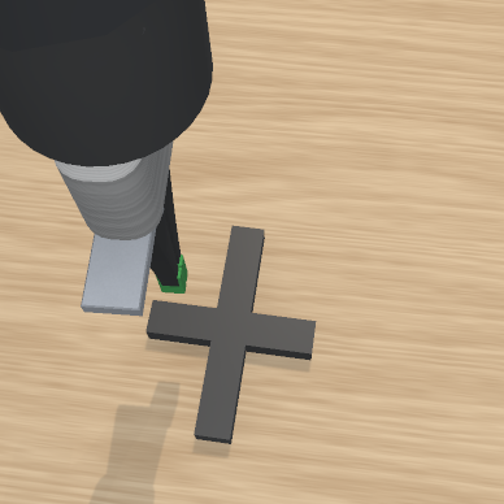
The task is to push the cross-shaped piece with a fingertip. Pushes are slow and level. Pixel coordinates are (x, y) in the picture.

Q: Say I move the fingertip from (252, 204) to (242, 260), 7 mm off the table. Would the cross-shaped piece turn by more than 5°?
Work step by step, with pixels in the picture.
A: In the picture, it goes mostly down.
The center of mass is at (231, 329).
The push's line passes through the center of mass.
Pushing down, through the center of mass, slides it with almost no turn.
Answer: No
